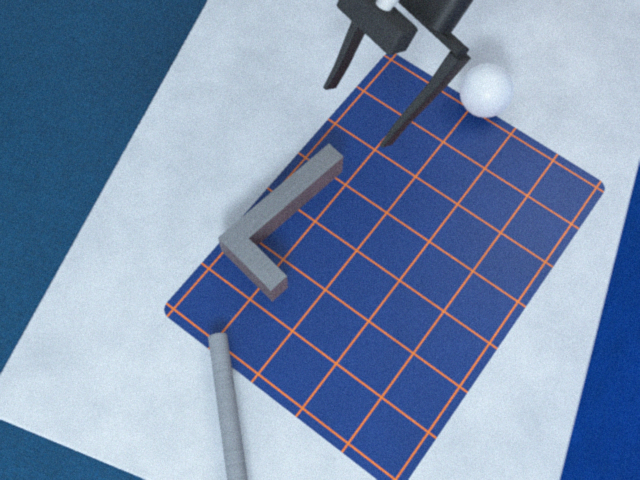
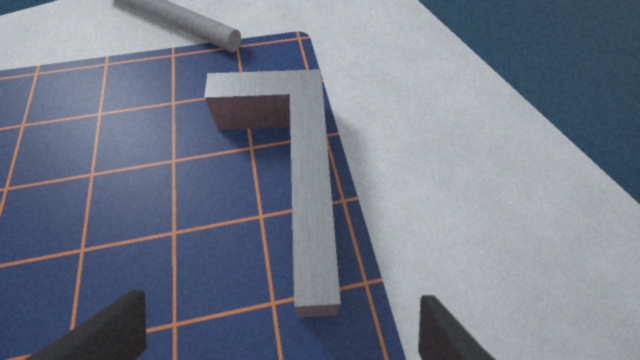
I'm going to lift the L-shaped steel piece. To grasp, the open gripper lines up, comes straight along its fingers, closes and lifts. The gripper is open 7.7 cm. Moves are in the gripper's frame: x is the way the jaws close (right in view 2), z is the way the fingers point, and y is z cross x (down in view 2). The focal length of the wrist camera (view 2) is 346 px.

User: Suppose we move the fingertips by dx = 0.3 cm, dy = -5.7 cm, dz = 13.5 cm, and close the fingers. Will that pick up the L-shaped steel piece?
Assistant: Yes.

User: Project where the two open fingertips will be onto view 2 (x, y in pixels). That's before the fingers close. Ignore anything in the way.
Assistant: [251, 135] and [368, 137]

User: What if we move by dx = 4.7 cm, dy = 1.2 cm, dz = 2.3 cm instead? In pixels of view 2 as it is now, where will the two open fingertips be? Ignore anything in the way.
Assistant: [312, 323] and [532, 327]
